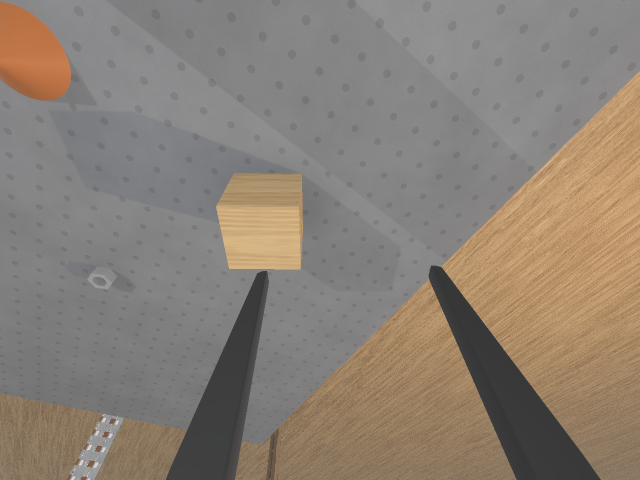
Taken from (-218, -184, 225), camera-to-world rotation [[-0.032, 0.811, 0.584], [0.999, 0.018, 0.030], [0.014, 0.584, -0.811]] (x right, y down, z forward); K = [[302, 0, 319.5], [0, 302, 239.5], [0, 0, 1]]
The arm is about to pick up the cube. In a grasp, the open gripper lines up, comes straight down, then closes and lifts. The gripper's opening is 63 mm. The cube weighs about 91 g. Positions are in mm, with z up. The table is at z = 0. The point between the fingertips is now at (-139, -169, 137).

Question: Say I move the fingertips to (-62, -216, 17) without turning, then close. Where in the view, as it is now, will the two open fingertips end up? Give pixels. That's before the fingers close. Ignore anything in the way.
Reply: (236, 246) and (310, 243)

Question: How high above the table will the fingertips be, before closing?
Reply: 17 mm

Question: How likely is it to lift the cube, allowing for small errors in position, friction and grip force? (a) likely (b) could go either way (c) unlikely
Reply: c

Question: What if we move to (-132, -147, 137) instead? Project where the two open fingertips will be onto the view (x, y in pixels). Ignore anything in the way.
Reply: (321, 288) and (477, 283)

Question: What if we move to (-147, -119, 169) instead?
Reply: (423, 332) and (639, 326)

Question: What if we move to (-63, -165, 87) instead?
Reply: (290, 309) and (384, 306)

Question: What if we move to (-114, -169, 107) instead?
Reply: (278, 271) and (399, 268)

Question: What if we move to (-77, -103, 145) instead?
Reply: (407, 380) and (534, 376)

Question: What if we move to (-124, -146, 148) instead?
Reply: (324, 323) and (485, 318)

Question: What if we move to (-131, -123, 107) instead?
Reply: (370, 247) and (499, 242)

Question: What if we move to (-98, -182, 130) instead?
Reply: (247, 328) and (377, 324)
